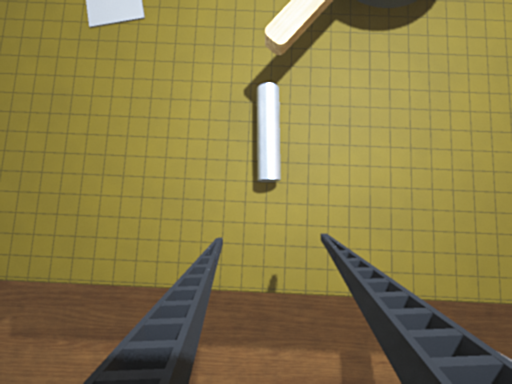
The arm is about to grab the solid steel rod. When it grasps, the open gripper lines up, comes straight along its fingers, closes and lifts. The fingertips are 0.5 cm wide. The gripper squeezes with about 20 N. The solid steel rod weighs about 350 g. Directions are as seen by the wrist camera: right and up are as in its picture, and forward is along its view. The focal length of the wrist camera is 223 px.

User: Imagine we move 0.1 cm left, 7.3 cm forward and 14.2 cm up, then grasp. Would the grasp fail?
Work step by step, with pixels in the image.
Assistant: Open fingertips: [232, 87] and [299, 85]
Their height above the table: 2.2 cm
Way in: clear.
The fingers overlap it by 0.3 cm from their tips.
They meet a corner or a slope.
That's too steep for friction to hold.
Answer: Yes.

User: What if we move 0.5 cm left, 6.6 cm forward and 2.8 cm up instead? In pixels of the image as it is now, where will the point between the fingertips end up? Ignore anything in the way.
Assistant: [261, 197]

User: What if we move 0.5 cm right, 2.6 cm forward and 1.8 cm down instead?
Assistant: [275, 254]

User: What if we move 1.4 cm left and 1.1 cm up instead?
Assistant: [251, 223]

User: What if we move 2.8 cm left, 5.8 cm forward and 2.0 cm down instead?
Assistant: [238, 246]
